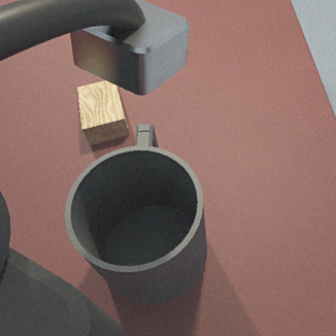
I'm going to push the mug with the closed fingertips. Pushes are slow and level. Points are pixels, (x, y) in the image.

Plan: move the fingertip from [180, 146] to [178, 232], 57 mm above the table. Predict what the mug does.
It slides, and turns clockwise by about 30° (seen from above).

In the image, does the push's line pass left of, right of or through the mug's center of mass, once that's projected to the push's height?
Right of it

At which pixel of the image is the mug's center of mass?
[147, 226]

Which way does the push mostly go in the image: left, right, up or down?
down
